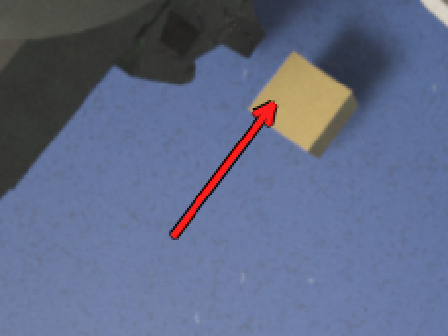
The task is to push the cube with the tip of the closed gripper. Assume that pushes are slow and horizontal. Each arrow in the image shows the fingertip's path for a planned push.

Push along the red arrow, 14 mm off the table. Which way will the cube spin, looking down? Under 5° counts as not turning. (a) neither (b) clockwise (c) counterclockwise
b
